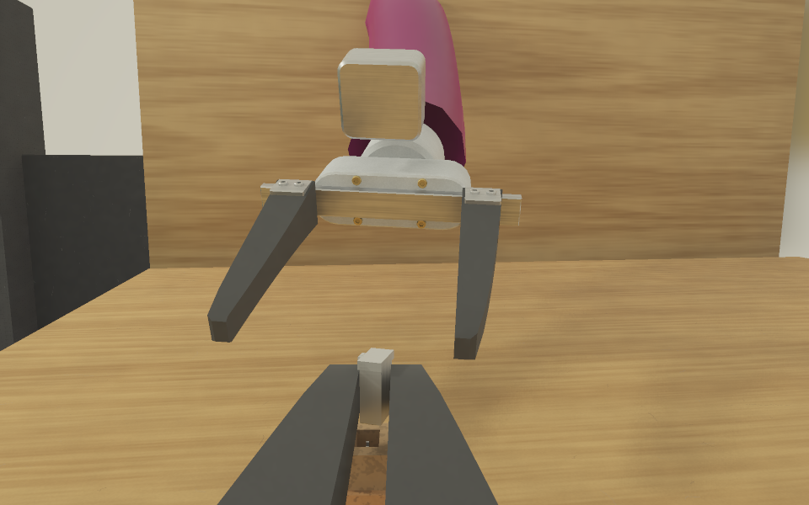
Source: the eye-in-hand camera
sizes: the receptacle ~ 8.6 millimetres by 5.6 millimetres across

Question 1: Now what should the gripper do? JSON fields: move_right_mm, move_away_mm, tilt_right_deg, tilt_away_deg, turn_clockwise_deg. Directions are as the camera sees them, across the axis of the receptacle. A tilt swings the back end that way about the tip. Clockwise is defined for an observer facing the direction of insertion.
{"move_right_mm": -2.1, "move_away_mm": 2.8, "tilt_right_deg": 0, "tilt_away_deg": 0, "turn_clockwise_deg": -16}

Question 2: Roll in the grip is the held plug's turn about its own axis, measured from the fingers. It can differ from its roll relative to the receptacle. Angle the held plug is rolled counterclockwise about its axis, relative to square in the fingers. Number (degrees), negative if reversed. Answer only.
-16

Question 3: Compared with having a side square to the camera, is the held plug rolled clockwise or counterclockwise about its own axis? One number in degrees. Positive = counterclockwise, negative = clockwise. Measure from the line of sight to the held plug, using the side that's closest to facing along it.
-19
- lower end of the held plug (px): (376, 417)
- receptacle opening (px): (367, 438)
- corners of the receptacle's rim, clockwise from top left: (356, 429), (380, 429), (378, 447), (354, 447)
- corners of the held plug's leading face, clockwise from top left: (371, 409), (391, 411), (381, 426), (359, 423)
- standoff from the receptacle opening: 6.3 mm
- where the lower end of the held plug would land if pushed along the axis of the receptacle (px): (376, 443)
